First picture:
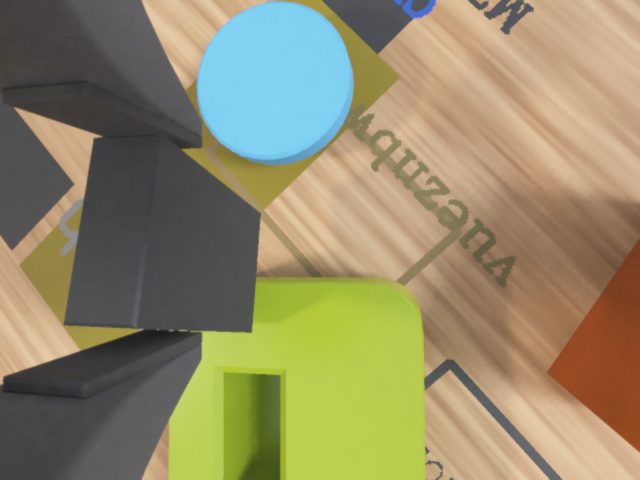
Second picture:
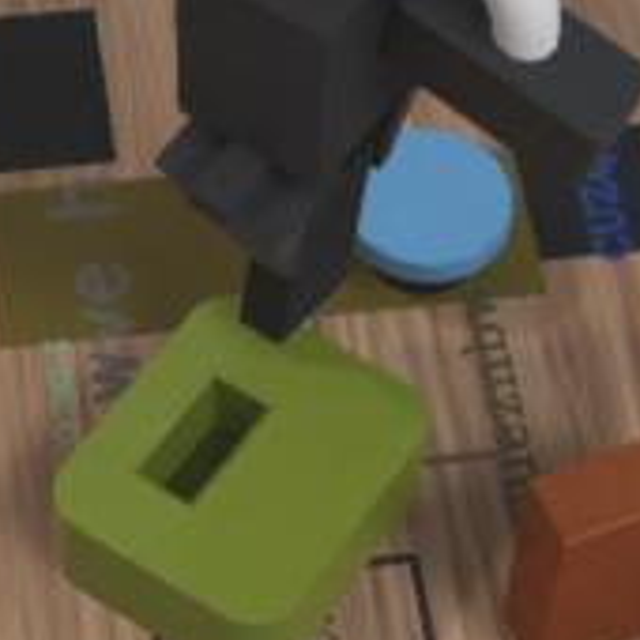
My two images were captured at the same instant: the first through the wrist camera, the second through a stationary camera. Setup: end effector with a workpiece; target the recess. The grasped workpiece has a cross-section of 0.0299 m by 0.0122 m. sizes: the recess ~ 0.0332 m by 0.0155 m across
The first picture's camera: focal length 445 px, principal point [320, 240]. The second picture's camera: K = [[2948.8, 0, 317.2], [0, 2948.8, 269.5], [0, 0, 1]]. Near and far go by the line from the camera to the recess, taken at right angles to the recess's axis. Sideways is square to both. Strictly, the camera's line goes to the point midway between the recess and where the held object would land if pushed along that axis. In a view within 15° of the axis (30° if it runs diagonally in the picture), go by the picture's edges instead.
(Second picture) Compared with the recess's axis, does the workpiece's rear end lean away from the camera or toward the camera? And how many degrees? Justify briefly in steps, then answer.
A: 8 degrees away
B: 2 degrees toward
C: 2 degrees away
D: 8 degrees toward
Tip at [293, 300]
20 mm back along its center line: [304, 242]
If it were straight, that would be at [296, 251]
The difference has a component of 9.8 px away from the camera
At about 3.36 px/mm, that's 9.8 / 3.36 = 2.9 mm
Its rear end leans asin(2.9 / 20) = 8° that way, so its tip points toward the camera
Final answer: A
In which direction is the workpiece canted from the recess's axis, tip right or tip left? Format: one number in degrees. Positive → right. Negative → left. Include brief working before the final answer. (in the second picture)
Tip at [293, 300]
20 mm back along its center line: [304, 242]
If it were straight, that would be at [296, 251]
The difference has a component of 7.3 px right
At about 4.2 px/mm, that's 7.3 / 4.2 = 1.7 mm
Its rear end leans asin(1.7 / 20) = 5° that way, so its tip points left
Final answer: -5
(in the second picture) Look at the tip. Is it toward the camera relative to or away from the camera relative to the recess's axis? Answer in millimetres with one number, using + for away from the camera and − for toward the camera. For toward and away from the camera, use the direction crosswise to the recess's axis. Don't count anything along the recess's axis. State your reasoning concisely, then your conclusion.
The second picture: tip at [293, 300], recess at [202, 434]
The first picture: tip at [234, 271], recess at [248, 442]
Let g be the gap along the axis, d the offset away from the second picture's camera, and s the offset to the right in the second picture
s ≈ 20.3 mm
In the second picture it looks 32.9 mm out along the axis: 0.55 g + 0.84 d - 0.02 s = 32.9
In the first picture it looks -24.7 mm out along the axis: 0.5 g - 0.24 d - 0.83 s = -24.7
Solving: g = 2.5 mm, d = 38.0 mm
Final answer: 38.0
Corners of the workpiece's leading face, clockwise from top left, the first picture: [219, 216], [259, 215], [251, 330], [208, 328]
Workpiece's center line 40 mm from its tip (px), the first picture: [140, 236]
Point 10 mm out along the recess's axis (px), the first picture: [232, 459]
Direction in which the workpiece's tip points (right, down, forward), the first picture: [0.21, 0.21, 0.95]
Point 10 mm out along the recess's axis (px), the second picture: [203, 411]
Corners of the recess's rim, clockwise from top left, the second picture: [215, 371], [269, 402], [189, 499], [135, 467]
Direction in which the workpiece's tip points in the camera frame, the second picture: [-0.13, 0.70, 0.70]
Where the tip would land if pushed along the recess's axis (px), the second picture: [293, 307]
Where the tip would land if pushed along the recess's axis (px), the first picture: [238, 271]
